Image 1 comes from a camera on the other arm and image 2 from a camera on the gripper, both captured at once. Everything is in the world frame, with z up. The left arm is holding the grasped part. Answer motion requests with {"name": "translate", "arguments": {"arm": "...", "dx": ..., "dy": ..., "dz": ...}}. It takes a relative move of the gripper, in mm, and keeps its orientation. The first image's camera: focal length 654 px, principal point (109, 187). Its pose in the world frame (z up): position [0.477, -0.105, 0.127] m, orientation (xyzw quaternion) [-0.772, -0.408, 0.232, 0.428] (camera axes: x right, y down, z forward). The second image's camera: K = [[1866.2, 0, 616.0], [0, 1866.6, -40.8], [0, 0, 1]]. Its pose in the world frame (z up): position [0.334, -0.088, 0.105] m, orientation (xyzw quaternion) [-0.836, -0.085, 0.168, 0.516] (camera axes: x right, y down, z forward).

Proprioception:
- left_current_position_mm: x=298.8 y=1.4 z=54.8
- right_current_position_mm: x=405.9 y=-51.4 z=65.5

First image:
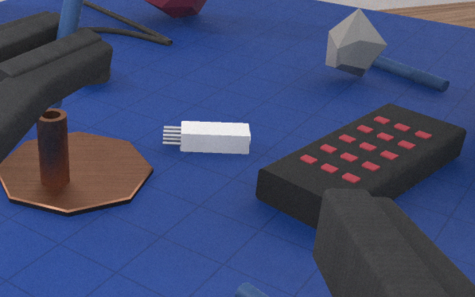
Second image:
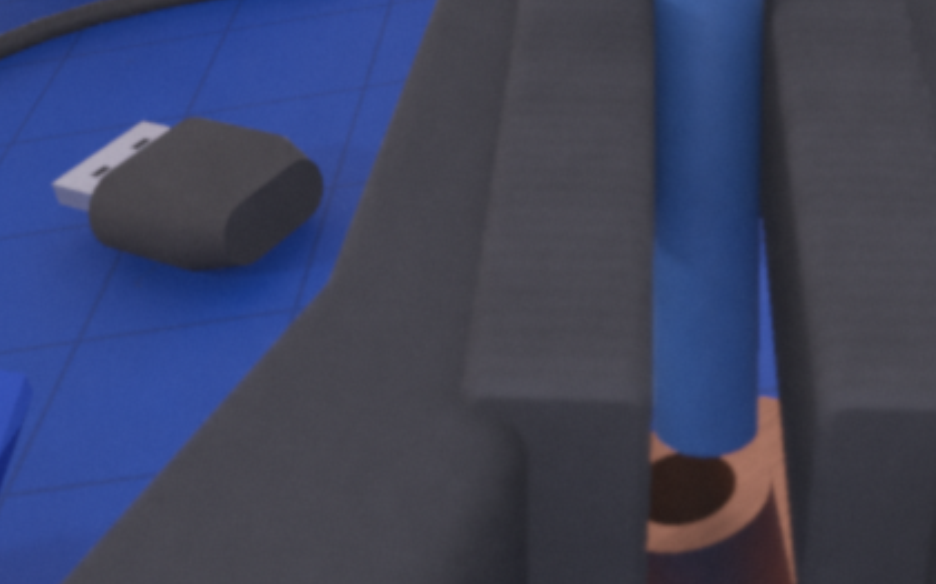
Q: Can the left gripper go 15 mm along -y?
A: {"name": "translate", "arguments": {"arm": "left", "dx": 0.0, "dy": -15.0, "dz": 0.0}}
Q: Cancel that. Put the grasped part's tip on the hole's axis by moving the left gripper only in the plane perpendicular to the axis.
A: {"name": "translate", "arguments": {"arm": "left", "dx": -2.5, "dy": 0.6, "dz": 0.0}}
